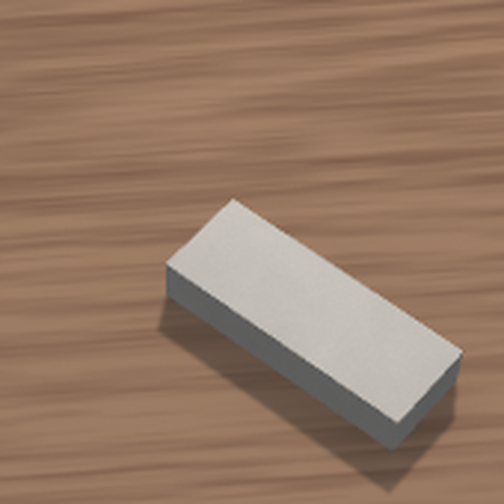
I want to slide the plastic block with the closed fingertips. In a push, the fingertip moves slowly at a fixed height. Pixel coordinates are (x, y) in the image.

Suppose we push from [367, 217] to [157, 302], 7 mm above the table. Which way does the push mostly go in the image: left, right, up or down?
left

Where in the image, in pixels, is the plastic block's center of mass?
[310, 322]

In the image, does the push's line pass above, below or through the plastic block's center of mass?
Above it

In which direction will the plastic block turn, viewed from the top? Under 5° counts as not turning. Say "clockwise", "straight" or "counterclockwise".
counterclockwise
